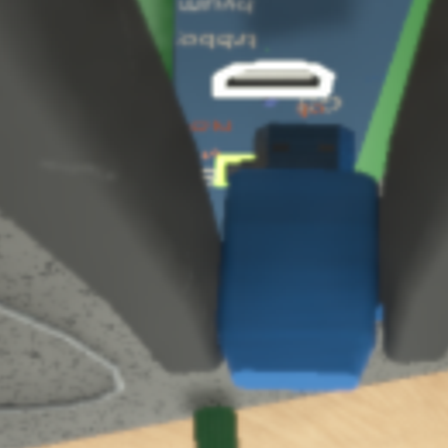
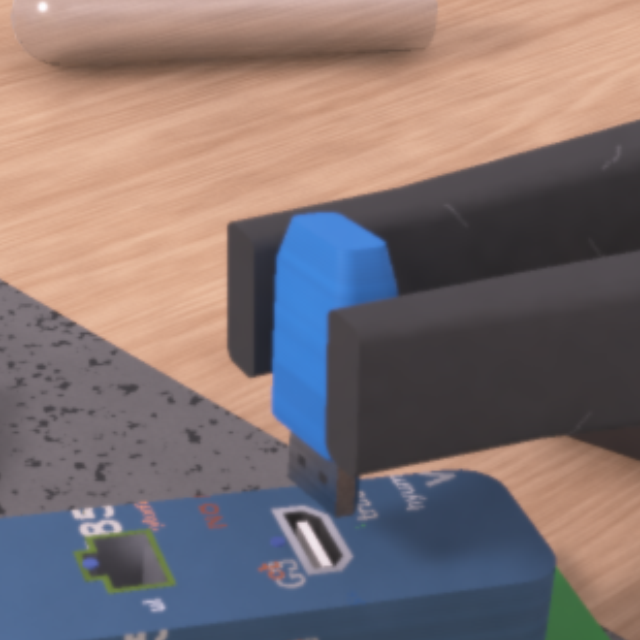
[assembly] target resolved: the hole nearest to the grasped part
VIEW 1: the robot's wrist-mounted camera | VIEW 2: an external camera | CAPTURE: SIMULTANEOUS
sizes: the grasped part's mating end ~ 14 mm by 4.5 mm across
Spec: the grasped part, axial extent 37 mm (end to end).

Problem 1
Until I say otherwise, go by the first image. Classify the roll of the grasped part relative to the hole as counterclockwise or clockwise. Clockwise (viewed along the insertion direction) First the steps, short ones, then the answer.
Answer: Across its tip, its midline runs from [254, 130] to [355, 132]
Matched to the hole, that would run from [254, 126] to [354, 136]
So it's rolled about 8° counterclockwise
=> Counterclockwise
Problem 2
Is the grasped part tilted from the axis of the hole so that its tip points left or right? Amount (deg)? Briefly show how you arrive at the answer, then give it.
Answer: Tip at [304, 131]
30 mm back along its center line: [296, 328]
If it were straight, that would be at [326, 329]
The difference has a component of 29.3 px left
At about 7.9 px/mm, that's 29.3 / 7.9 = 3.7 mm
Its back end leans asin(3.7 / 30) = 7° that way, so its tip points right
=> 7° right
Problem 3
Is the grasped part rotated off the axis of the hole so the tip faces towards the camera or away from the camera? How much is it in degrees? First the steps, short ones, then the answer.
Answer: Tip at [304, 131]
30 mm back along its center line: [296, 328]
If it were straight, that would be at [326, 329]
The difference has a component of 1.9 px towards the camera
At about 2.81 px/mm, that's 1.9 / 2.81 = 0.7 mm
Its back end leans asin(0.7 / 30) = 1° that way, so its tip points away from the camera
=> 1° away
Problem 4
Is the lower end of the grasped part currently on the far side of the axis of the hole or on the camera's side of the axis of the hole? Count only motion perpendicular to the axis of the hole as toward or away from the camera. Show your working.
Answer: The first image: tip at [304, 131], hole at [273, 79]
The second image: tip at [326, 496], hole at [314, 538]
Let g be the gap along the axis, d the offset away from the first image's camera, and s the offset to the right in the first image
s ≈ 3.6 mm
In the first image it looks 7.7 mm out along the axis: 0.8 g + 0.59 d - 0.01 s = 7.7
In the second image it looks 5.7 mm out along the axis: 0.85 g - 0.27 d - 0.46 s = 5.7
Solving: g = 9.0 mm, d = 1.0 mm
=> Far side
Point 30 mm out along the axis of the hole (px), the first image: [291, 265]
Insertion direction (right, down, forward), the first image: [-0.09, -0.96, 0.26]
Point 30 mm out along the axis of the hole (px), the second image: [332, 342]
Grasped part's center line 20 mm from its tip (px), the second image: [332, 355]
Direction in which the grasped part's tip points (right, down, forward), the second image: [-0.07, 0.95, 0.30]
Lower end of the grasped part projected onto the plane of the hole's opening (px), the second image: [320, 553]
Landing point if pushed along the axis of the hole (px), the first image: [299, 80]
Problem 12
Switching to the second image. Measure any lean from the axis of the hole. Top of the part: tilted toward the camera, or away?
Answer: Away
